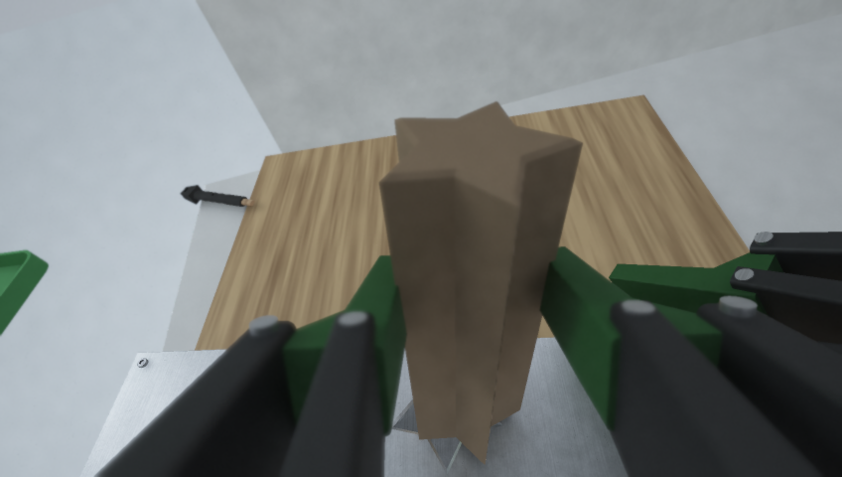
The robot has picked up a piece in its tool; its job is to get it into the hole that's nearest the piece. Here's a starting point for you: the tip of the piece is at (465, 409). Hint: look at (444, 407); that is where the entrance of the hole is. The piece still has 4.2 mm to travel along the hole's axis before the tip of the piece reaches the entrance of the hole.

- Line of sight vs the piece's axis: 25°
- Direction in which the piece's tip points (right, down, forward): [0.06, 0.74, 0.67]
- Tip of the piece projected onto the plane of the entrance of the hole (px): (464, 412)
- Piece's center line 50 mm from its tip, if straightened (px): (466, 356)
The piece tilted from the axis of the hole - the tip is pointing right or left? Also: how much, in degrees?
Left, 1°
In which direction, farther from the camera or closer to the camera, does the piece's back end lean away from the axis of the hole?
Farther
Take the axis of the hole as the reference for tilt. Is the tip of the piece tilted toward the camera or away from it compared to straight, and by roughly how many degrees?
Toward the camera, 9°
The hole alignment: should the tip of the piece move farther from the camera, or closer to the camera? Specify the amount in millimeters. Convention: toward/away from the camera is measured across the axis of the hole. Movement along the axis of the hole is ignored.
Farther, 2.1 mm
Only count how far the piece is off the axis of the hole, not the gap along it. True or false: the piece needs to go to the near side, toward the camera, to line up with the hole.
False
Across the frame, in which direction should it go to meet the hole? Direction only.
left
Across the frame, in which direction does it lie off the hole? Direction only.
right
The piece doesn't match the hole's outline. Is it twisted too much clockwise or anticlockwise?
anticlockwise
